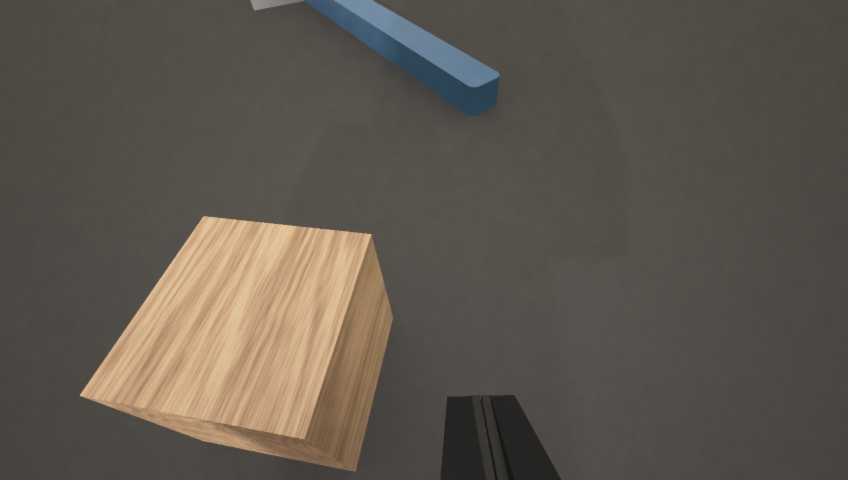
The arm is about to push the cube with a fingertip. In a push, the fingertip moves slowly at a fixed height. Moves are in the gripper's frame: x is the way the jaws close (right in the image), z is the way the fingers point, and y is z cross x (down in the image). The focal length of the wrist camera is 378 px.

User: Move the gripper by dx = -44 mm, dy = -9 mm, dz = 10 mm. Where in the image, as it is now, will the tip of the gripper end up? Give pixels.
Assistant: (329, 359)

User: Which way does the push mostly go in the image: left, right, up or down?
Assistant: left

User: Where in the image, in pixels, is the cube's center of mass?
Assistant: (280, 345)

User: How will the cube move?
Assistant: It slides along with almost no turn.

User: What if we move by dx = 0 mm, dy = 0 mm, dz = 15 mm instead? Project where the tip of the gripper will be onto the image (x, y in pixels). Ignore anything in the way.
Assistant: (475, 373)

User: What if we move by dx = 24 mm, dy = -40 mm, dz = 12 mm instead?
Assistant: (559, 246)

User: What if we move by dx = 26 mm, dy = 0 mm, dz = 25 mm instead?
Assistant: (548, 354)

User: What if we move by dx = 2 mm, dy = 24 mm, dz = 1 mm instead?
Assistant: (489, 473)

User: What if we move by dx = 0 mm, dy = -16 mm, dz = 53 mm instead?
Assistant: (463, 283)

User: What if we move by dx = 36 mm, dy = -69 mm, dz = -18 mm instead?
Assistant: (678, 132)

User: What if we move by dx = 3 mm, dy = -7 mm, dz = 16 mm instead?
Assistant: (483, 350)
